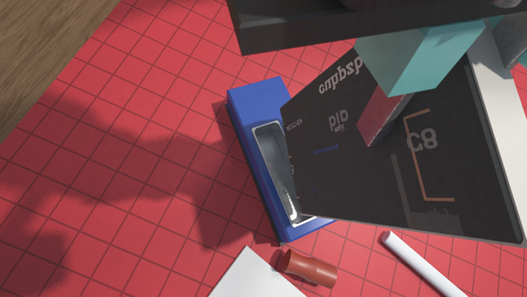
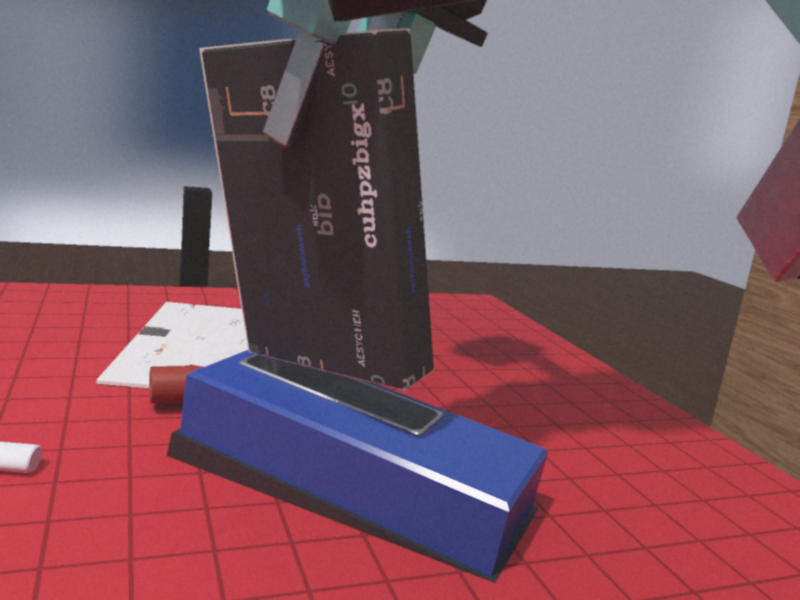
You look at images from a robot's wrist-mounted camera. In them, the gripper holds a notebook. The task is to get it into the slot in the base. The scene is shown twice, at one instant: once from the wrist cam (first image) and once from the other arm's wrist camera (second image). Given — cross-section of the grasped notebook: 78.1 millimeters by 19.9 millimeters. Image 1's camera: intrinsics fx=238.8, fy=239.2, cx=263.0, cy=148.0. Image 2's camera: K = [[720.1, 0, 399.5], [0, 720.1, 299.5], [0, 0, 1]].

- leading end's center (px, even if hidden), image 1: (300, 157)
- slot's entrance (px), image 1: (285, 169)
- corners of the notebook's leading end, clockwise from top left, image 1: (279, 107), (300, 106), (321, 208), (300, 214)
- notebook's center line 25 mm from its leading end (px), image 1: (319, 151)
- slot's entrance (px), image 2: (339, 386)
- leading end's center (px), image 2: (337, 361)
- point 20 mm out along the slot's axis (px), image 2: (348, 340)
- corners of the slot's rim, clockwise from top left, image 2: (242, 361), (273, 348), (440, 412), (418, 432)
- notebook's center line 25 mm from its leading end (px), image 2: (329, 299)
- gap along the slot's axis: 14 mm
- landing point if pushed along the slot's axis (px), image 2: (330, 395)
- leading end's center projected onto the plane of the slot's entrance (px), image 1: (295, 163)
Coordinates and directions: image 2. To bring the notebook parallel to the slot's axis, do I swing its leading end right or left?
left
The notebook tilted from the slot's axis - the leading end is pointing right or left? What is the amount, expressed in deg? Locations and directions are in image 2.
right, 16 deg
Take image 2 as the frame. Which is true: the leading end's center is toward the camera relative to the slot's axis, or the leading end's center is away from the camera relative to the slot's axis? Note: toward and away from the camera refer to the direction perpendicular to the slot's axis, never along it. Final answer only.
toward
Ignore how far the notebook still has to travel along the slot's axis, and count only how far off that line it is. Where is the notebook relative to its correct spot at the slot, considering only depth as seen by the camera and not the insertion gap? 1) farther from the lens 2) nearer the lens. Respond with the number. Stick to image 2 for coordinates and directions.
2
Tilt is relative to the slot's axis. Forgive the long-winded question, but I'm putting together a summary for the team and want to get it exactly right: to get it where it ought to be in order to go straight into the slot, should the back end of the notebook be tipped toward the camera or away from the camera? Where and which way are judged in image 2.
Away
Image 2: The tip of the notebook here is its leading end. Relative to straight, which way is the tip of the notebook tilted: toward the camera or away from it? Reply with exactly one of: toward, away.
away
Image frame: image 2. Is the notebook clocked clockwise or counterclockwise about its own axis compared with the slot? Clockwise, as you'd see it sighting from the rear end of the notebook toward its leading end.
clockwise
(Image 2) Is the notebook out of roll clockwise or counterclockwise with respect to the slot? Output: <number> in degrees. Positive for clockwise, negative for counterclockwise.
9
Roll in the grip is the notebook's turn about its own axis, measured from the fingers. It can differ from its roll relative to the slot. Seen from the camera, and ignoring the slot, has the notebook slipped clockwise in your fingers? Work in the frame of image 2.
Yes
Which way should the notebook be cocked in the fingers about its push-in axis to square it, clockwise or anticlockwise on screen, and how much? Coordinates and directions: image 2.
anticlockwise, 2°
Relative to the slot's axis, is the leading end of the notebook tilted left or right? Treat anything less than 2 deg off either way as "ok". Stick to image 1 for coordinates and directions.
left
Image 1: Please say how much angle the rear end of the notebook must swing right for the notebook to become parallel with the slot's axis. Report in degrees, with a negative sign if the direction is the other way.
-13
